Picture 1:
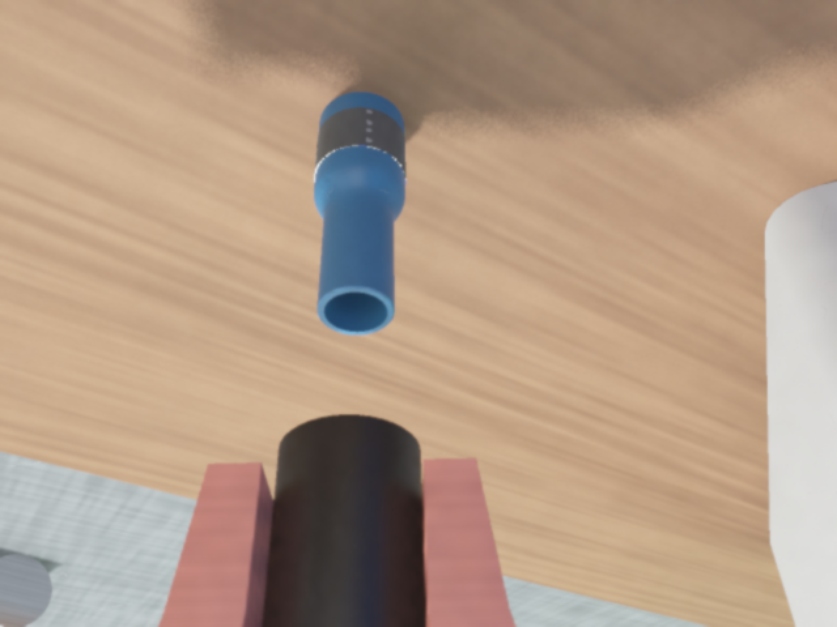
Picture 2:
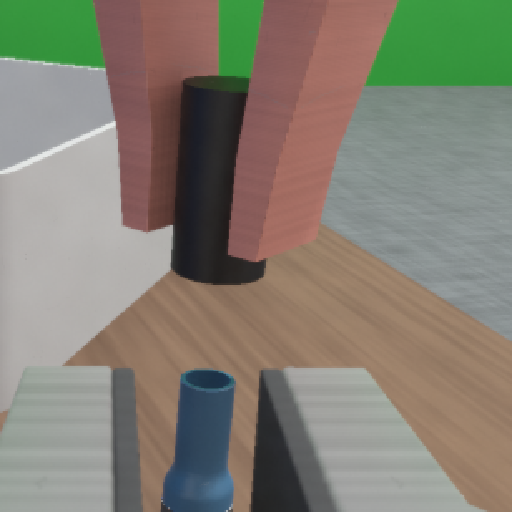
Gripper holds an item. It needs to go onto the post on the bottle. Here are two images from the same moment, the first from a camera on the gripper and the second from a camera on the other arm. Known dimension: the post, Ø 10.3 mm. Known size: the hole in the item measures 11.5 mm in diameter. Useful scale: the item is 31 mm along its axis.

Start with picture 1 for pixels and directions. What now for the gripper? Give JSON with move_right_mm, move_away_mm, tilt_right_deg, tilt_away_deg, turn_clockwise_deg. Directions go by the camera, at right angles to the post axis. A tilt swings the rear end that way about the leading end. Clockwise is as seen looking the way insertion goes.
{"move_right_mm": 0.1, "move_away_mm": 0.2, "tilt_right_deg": 0, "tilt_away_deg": 0, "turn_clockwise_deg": 0}
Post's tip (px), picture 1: (355,312)
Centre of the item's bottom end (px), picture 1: (350,450)
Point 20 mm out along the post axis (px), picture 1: (351,445)
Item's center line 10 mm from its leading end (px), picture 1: (347,531)
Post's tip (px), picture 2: (207,379)
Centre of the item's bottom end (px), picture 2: (217,270)
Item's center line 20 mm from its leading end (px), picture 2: (227,153)
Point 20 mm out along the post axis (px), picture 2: (217,274)
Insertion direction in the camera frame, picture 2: [-0.06, 0.88, 0.46]
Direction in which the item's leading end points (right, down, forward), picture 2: [-0.05, 0.88, 0.46]
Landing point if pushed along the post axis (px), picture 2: (208,379)
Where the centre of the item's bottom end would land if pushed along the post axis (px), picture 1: (354,311)
